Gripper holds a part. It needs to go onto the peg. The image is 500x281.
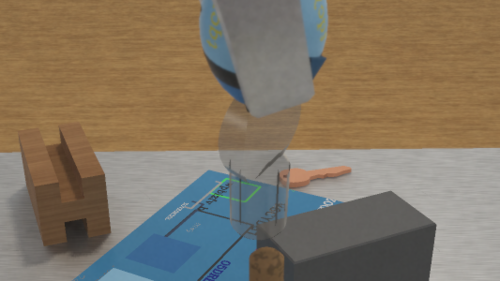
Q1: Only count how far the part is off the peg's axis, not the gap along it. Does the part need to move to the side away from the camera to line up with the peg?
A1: No
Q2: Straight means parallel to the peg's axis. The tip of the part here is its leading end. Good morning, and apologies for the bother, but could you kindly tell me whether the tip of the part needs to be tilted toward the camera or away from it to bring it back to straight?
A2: Toward
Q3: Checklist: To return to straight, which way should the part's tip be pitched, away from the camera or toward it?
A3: The tip should be pitched 17° toward the camera.
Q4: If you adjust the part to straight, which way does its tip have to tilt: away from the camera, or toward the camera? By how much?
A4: Toward the camera, 17 degrees
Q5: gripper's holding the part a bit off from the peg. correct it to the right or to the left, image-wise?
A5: to the right
